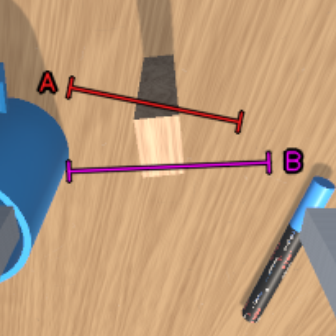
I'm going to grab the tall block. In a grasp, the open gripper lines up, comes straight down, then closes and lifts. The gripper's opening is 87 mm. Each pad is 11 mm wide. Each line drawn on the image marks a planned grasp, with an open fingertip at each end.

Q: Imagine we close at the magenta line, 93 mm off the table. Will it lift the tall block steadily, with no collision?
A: Yes
